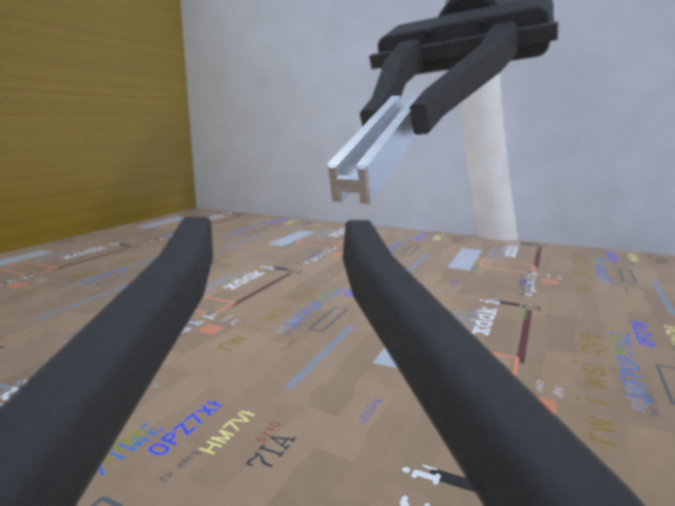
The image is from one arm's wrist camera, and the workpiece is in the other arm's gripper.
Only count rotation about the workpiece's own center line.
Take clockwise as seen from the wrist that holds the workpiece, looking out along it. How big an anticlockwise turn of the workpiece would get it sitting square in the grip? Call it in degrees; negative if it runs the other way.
-7

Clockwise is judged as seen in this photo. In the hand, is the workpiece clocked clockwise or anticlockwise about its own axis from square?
clockwise
